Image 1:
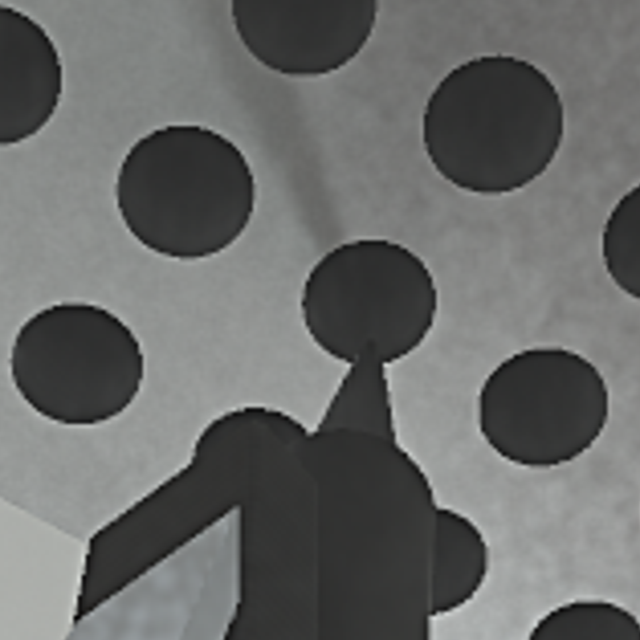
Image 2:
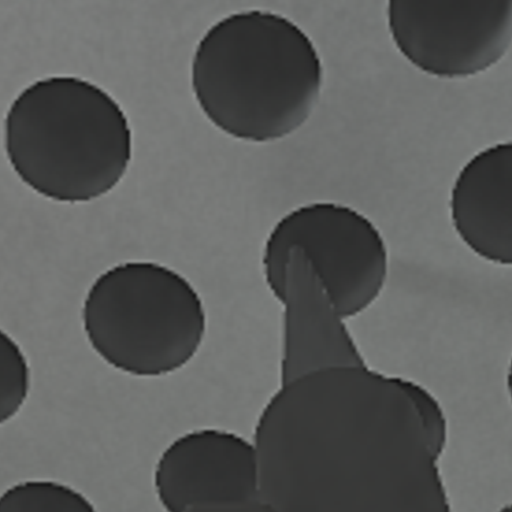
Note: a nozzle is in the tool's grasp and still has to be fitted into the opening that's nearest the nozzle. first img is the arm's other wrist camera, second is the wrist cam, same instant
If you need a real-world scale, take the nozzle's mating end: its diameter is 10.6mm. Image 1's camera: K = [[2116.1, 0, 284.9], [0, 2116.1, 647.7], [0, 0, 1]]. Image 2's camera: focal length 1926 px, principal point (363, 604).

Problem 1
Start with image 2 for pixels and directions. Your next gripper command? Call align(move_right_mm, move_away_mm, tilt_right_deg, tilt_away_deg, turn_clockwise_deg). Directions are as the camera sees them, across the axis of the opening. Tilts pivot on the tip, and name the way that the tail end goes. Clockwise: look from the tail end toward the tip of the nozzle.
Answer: align(3.3, 1.8, -8, 1, 0)
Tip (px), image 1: (370, 350)
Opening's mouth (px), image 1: (369, 303)
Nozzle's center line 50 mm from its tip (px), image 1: (340, 530)
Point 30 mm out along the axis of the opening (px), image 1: (381, 430)
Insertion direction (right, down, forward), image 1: [0.00, -0.52, 0.85]
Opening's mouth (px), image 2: (325, 263)
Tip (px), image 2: (296, 254)
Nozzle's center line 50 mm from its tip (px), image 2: (342, 460)
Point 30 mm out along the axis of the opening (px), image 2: (310, 374)
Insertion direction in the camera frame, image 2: [0.03, -0.52, 0.85]
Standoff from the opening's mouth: 3.4 mm
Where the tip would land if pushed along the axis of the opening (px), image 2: (298, 243)
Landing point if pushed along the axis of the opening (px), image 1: (369, 337)
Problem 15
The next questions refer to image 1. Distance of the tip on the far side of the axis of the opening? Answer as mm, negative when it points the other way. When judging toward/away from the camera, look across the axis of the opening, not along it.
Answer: 3.7
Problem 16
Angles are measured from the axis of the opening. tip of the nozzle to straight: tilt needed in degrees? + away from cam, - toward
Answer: -7°
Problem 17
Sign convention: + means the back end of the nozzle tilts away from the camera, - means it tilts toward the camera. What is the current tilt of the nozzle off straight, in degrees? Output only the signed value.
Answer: -7
